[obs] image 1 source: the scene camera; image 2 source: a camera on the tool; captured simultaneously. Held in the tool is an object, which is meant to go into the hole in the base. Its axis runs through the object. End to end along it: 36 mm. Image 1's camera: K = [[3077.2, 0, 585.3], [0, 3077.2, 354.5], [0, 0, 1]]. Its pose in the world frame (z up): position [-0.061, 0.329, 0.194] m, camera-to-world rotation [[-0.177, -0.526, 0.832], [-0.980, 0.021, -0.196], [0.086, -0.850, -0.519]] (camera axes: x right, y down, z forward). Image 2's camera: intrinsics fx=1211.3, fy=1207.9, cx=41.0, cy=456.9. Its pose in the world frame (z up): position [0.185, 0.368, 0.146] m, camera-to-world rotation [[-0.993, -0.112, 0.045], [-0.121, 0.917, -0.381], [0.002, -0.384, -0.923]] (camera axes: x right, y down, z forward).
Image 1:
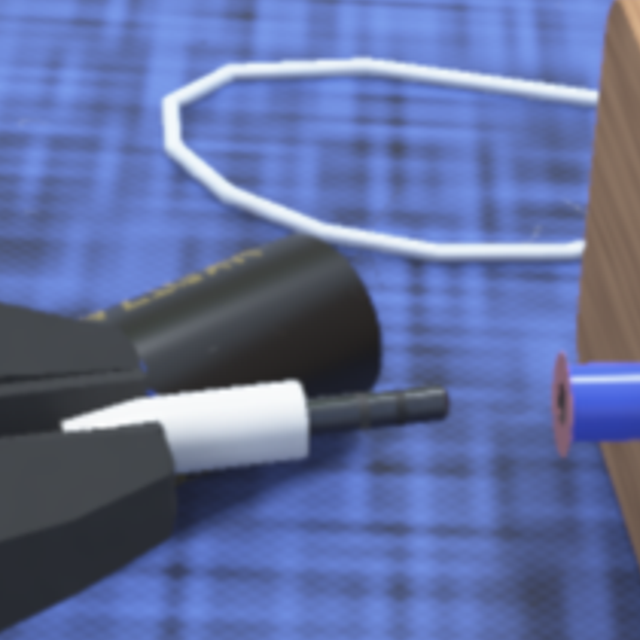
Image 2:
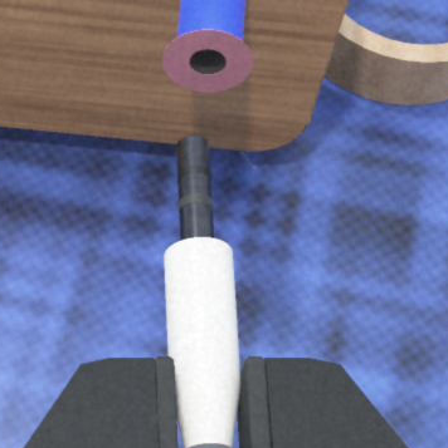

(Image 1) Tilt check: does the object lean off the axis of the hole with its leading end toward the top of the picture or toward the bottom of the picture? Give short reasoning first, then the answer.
Leading end at [446, 401]
20 mm back along its center line: [235, 427]
If it were straight, that would be at [232, 407]
The difference has a component of 20.4 px toward the bottom of the picture
At about 10.86 px/mm, that's 20.4 / 10.86 = 1.9 mm
Its rear end leans asin(1.9 / 20) = 5° that way, so its leading end points toward the top of the picture
=> Up

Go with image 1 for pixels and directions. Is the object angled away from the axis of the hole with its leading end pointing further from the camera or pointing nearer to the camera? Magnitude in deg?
Further, 5°

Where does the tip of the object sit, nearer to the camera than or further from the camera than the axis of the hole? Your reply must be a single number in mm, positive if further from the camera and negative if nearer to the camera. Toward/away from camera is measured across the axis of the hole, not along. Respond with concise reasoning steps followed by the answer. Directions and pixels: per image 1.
Image 1: leading end at [446, 401], hole at [562, 404]
Image 2: leading end at [192, 141], hole at [207, 61]
Let g be the gap along the axis, d the offset away from image 1's camera, and s the offset downward in image 1
s ≈ -0.5 mm
In image 1 it looks 10.8 mm out along the axis: 0.98 g + 0.19 d = 10.8
In image 2 it looks -0.9 mm across the axis (right is positive): -0.88 d + 0.48 s = -0.9
Solving: g = 10.9 mm, d = 0.8 mm
=> 0.8
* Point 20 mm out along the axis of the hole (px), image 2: [194, 213]
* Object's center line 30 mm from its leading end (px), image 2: [205, 397]
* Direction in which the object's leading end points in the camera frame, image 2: [0.00, -0.94, 0.35]
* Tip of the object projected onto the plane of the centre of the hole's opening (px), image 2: [199, 61]
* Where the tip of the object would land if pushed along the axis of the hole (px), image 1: [560, 399]
